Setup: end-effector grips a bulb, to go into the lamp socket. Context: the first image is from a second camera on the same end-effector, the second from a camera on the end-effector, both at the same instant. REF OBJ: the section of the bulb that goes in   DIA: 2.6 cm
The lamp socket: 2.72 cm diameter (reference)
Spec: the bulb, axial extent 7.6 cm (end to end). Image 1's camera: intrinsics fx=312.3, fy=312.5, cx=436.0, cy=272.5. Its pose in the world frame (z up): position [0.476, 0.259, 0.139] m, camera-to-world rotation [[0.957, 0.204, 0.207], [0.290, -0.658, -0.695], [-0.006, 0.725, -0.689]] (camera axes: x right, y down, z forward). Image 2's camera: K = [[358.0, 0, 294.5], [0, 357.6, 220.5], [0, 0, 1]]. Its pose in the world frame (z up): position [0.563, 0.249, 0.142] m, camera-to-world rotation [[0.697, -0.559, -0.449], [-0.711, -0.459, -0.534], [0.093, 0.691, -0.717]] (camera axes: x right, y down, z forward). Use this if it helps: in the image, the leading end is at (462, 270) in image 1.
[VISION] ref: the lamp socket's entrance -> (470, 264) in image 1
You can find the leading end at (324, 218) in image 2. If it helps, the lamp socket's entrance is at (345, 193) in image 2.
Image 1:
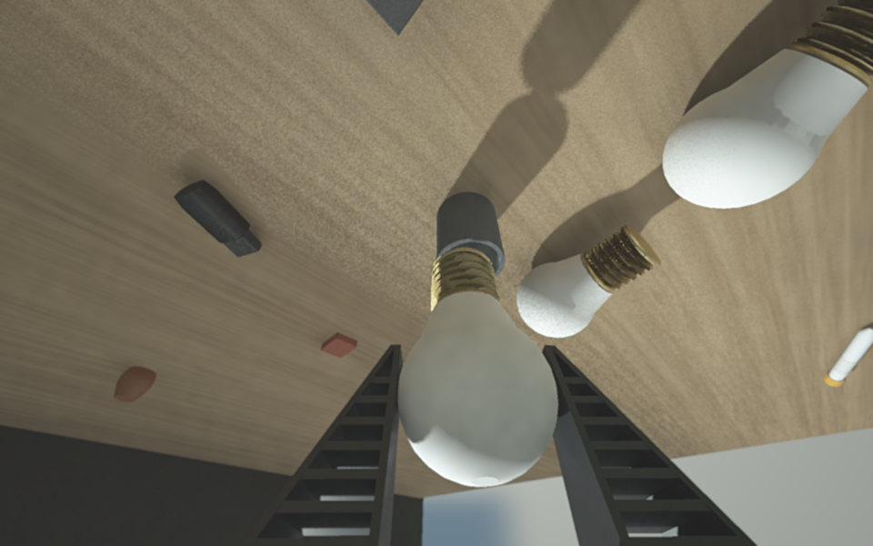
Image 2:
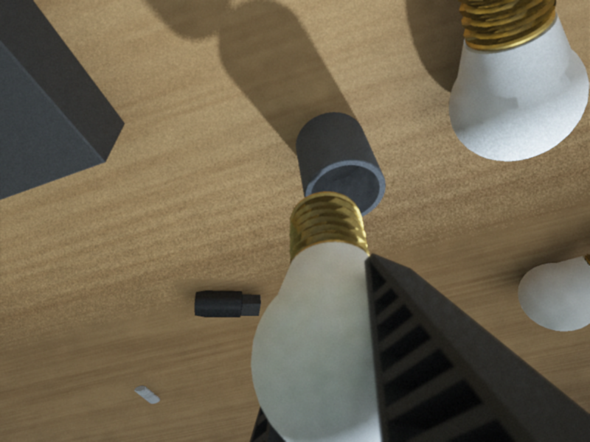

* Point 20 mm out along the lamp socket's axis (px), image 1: (473, 297)
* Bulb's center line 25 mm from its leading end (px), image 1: (467, 316)
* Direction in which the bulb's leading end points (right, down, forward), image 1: [-0.01, -0.65, 0.76]
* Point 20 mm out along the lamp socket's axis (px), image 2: (356, 230)
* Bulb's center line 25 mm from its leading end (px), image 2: (330, 270)
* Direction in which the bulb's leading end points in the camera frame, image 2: [-0.01, -0.65, 0.76]
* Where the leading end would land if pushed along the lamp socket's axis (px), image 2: (320, 196)
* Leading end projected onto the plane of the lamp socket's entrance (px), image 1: (460, 250)

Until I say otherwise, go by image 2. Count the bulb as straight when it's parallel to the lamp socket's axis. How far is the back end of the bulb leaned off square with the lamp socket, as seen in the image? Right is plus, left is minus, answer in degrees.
-4°

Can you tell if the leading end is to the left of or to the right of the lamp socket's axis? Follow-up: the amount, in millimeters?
Left, 9.6 mm

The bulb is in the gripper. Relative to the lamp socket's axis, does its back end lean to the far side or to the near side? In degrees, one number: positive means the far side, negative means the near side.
-5
